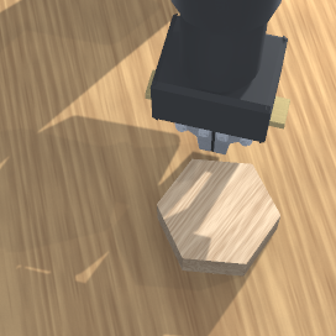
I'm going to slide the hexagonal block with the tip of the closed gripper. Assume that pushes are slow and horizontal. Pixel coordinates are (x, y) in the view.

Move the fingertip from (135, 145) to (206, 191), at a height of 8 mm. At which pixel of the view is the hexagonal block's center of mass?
(217, 216)

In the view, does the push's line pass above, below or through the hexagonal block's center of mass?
Above it

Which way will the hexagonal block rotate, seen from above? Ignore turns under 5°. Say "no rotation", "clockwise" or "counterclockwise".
clockwise
